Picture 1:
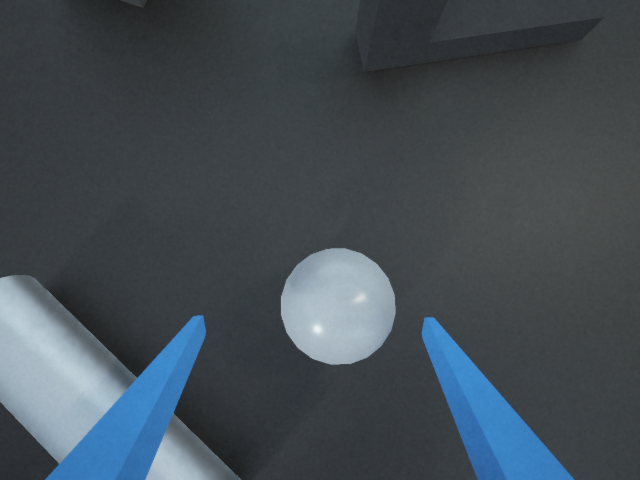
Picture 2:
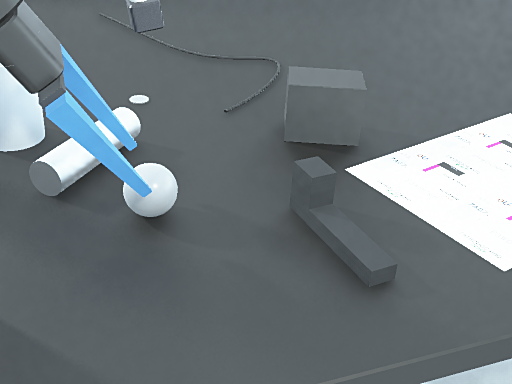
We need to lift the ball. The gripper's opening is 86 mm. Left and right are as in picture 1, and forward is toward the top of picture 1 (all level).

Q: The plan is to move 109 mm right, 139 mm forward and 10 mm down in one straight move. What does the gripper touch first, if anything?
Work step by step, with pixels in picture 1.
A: Path of the gripper's tip: (314, 324) to (533, 36)
Height above the table: 42 mm to 32 mm
Nothing is in the way.
Answer: Nothing
